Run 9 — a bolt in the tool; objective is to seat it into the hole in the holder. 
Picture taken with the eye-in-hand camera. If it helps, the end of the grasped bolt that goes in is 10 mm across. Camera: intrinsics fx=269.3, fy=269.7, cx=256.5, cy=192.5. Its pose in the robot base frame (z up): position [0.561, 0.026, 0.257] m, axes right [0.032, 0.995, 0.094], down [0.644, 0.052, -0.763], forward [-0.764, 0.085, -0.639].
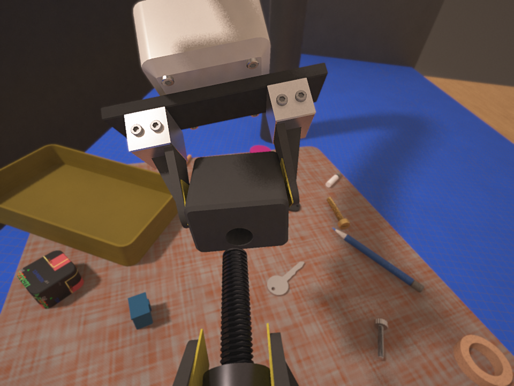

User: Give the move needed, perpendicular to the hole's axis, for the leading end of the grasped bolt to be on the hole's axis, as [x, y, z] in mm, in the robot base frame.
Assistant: [0.0, 1.8, 0.8]
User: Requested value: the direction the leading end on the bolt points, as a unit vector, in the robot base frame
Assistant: [-1.00, -0.05, 0.02]
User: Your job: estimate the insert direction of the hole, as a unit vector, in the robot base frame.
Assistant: [-1.00, -0.03, 0.01]
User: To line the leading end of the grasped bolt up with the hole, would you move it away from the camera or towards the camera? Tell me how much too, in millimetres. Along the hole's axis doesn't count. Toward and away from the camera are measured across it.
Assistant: towards, 0.8 mm
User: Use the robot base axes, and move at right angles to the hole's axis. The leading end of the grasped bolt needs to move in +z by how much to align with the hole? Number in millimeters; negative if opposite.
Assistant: 0.8
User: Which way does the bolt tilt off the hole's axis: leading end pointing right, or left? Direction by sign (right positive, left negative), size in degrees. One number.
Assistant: -1
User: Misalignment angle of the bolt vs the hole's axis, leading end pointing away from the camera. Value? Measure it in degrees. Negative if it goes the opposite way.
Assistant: -1
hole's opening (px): (239, 237)
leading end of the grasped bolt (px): (234, 254)
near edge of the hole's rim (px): (239, 228)
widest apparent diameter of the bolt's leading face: 24 px
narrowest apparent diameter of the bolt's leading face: 14 px
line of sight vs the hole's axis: 50 degrees
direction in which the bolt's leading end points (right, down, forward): [-0.08, -0.66, 0.74]
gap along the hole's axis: 8.1 mm
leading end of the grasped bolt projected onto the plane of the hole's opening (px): (234, 238)
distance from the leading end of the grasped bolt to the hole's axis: 2.0 mm
